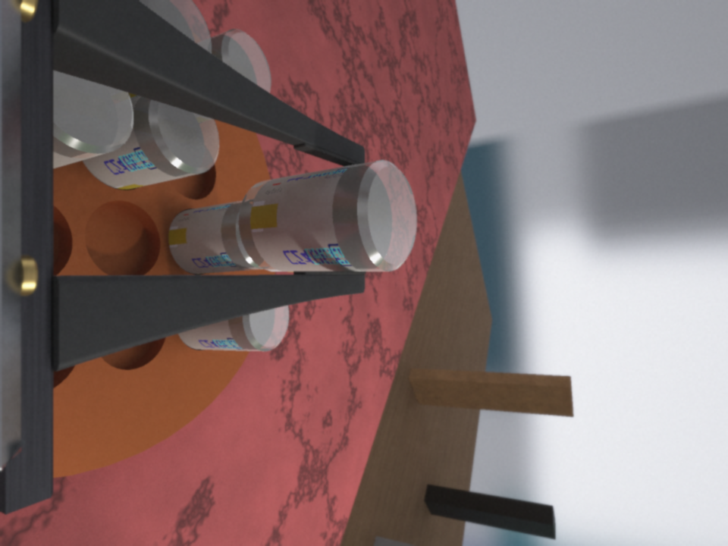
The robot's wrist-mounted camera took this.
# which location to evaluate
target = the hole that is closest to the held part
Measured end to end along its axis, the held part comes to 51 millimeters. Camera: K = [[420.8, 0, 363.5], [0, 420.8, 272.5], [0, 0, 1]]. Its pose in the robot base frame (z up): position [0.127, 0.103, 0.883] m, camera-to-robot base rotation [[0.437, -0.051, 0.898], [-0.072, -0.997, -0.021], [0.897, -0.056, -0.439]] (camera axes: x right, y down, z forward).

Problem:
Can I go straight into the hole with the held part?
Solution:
Not yet. Swing the held part's back end 8° farther from the camera, pivoting on its leading end. Move the held part 2.2 mm up in the image and 5.5 mm closer to the camera. Then guide it straight in.

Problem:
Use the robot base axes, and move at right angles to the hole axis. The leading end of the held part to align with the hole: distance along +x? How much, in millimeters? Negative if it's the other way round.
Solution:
-5.8

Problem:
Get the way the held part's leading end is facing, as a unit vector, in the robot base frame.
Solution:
[0.14, 0.05, -0.99]

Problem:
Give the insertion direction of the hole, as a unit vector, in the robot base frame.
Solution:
[0.00, 0.00, -1.00]

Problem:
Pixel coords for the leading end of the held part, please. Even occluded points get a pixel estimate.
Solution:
(271, 226)

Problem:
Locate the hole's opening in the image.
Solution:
(125, 240)

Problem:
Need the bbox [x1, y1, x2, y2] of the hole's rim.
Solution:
[84, 200, 160, 279]

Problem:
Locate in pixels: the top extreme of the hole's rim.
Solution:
(117, 200)

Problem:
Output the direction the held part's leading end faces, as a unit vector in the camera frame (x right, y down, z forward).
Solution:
[-0.83, 0.00, 0.56]

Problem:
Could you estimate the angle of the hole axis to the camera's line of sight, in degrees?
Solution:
35°

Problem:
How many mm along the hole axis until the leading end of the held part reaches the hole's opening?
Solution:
72.2 mm

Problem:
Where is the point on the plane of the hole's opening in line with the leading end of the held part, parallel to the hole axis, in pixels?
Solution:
(138, 243)
